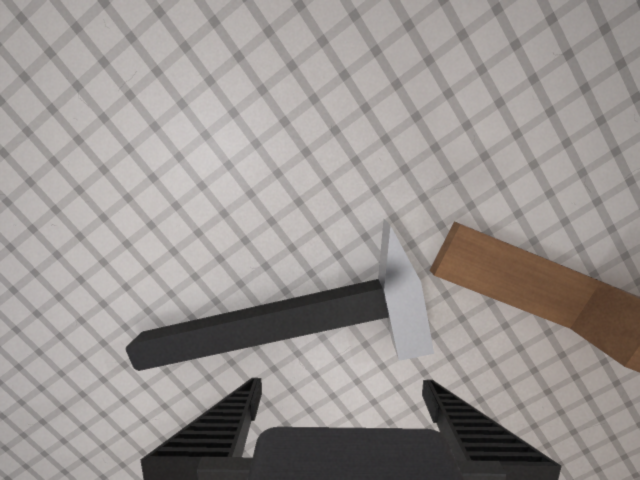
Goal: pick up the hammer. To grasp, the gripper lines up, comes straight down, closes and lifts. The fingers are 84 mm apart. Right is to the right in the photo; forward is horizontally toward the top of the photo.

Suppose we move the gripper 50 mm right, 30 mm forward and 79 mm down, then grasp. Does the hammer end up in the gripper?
Yes.

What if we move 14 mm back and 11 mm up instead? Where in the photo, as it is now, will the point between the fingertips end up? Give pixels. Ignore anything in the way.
(342, 425)

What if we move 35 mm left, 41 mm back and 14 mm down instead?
(280, 429)
